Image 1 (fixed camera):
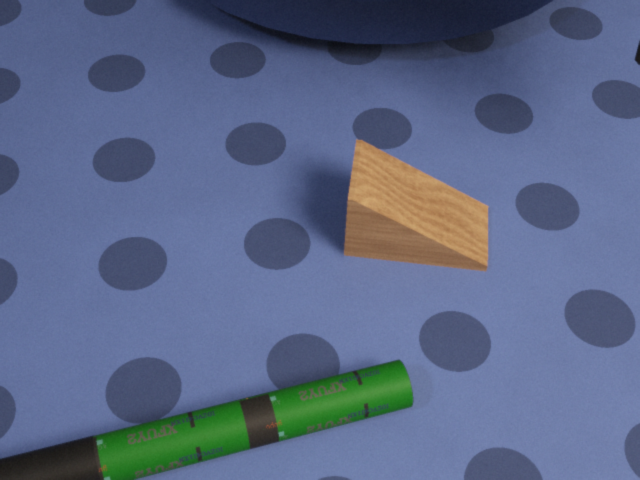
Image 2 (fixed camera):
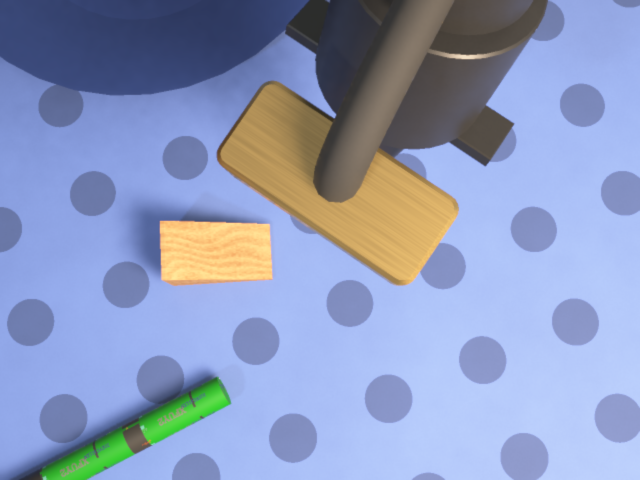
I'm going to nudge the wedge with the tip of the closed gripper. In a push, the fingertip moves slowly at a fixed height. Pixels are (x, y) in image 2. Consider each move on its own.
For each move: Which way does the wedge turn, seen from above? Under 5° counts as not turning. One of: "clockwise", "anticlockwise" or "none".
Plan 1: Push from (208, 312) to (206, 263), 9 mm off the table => none
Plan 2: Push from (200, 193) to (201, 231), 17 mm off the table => none
